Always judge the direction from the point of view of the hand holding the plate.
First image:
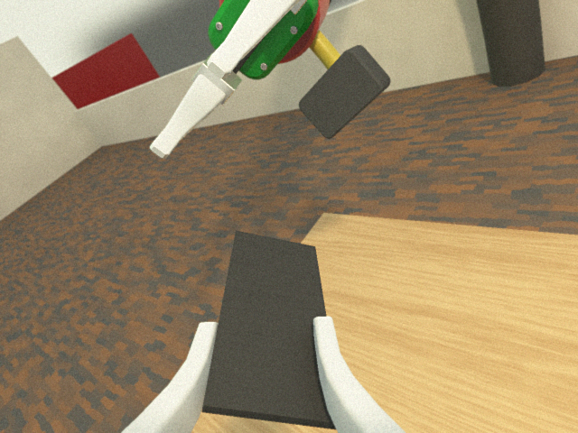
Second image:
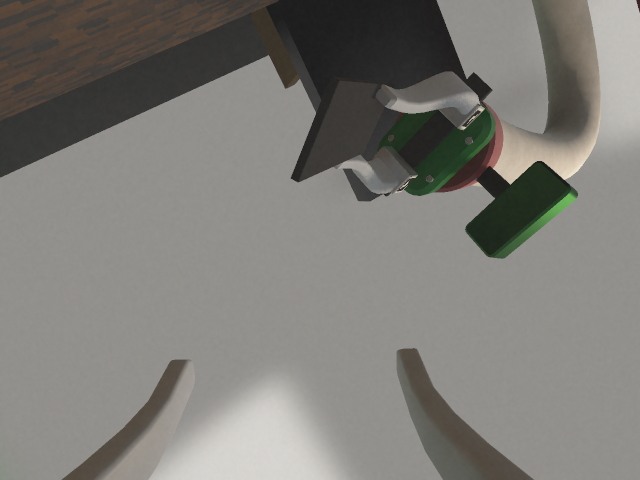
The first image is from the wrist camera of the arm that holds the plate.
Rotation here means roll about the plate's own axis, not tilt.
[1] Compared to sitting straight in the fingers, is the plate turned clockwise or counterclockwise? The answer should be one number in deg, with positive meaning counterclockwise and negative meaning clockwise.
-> -17
